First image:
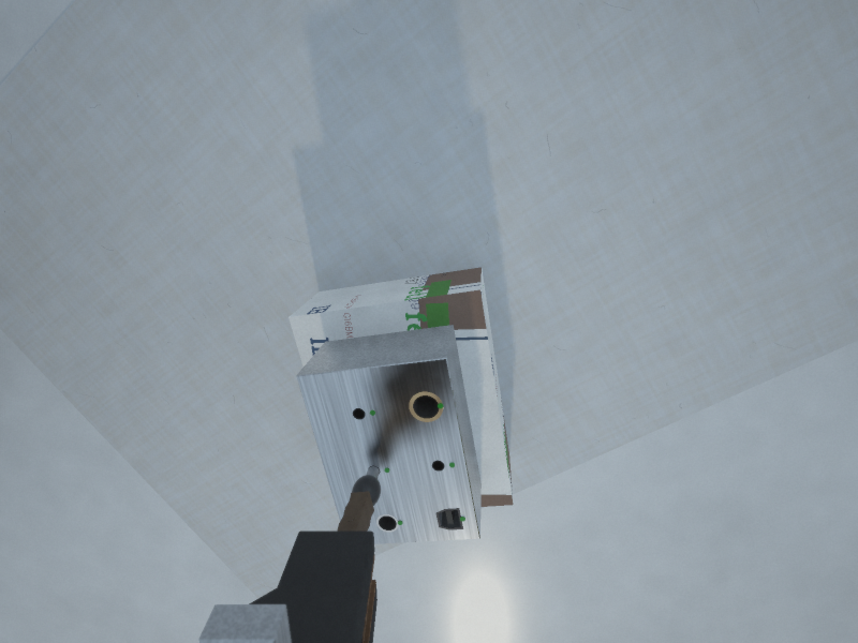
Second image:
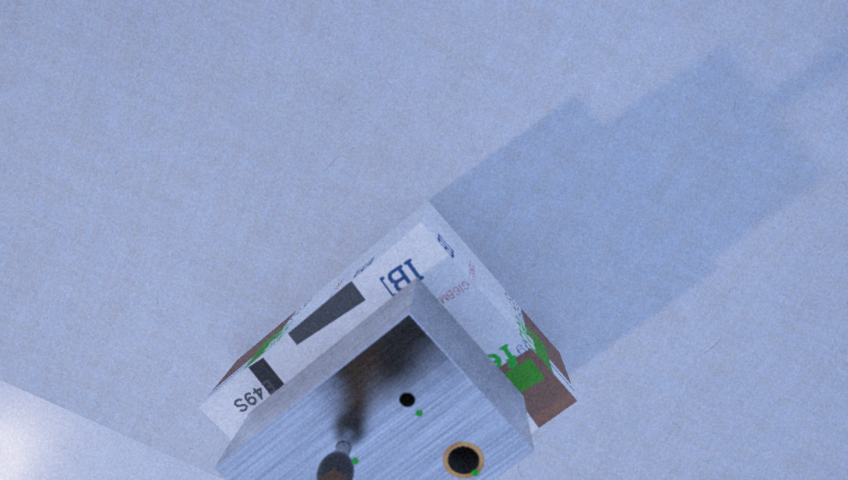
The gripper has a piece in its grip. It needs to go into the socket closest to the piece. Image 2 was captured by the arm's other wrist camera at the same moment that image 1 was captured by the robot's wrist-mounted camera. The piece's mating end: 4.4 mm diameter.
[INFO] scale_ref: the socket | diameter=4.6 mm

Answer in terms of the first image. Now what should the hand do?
It's lined up and straight, so slide it straight in.
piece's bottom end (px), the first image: [373, 471]
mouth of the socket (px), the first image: [373, 471]
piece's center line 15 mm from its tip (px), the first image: [363, 499]
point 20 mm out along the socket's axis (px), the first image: [360, 509]
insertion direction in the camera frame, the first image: [0.12, -0.34, 0.93]
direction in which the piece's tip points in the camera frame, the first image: [0.12, -0.34, 0.93]
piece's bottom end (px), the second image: [343, 448]
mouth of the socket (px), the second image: [343, 448]
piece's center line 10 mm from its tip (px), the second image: [336, 469]
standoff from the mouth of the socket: 0.2 mm
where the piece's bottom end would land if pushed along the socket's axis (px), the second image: [343, 448]
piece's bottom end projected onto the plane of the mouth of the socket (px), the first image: [373, 470]
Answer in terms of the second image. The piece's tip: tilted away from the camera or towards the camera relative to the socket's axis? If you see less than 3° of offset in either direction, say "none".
none
